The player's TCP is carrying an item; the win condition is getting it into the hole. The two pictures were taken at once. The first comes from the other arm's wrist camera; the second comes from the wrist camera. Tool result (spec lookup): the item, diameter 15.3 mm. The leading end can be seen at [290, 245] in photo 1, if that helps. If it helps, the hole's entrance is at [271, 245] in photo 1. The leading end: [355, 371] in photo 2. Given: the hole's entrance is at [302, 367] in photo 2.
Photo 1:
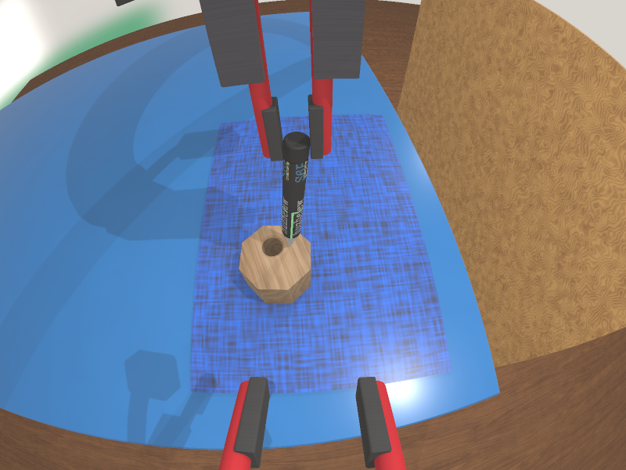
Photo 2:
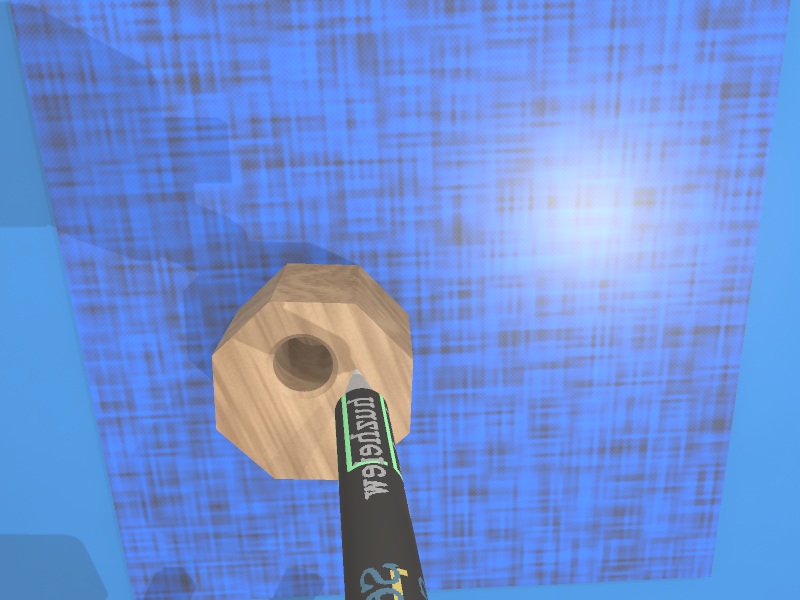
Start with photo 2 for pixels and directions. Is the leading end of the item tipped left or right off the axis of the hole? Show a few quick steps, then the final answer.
Leading end at [355, 371]
50 mm back along its center line: [367, 455]
If it were straight, that would be at [348, 455]
The difference has a component of 18.0 px right
At about 3.92 px/mm, that's 18.0 / 3.92 = 4.6 mm
Its tail end leans asin(4.6 / 50) = 5° that way, so its leading end points left
Answer: Left
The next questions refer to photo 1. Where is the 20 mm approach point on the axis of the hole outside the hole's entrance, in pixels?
[269, 235]
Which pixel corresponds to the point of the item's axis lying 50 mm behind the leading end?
[292, 215]
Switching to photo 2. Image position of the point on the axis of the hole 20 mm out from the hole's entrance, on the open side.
[295, 395]
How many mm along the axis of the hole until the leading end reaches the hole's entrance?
1.3 mm
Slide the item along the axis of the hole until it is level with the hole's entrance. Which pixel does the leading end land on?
[356, 369]
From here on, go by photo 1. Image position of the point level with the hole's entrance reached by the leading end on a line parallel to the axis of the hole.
[290, 246]
